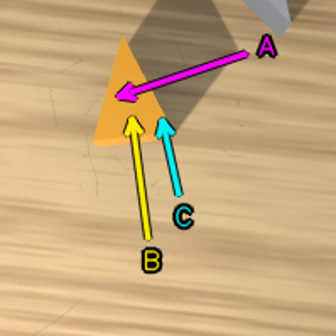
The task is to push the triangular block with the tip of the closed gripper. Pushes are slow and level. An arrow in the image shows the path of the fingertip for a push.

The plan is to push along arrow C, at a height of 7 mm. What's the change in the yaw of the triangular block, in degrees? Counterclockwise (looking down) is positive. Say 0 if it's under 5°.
39
